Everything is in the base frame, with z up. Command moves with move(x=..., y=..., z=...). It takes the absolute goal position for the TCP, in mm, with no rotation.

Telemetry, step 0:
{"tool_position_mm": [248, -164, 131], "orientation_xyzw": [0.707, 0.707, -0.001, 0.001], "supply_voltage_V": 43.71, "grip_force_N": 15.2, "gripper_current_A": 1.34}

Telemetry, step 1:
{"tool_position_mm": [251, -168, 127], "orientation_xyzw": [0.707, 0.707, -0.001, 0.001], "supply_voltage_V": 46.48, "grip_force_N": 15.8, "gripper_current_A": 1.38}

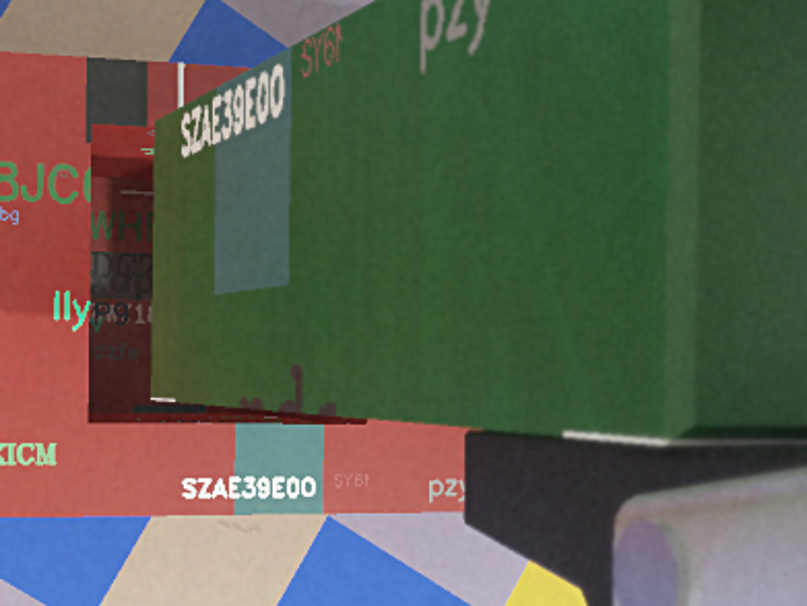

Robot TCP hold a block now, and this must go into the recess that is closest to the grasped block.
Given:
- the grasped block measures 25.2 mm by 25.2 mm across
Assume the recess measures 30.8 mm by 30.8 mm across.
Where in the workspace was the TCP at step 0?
[248, -164, 131]
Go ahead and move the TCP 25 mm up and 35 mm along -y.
move(x=251, y=-203, z=152)
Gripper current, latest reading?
1.38 A
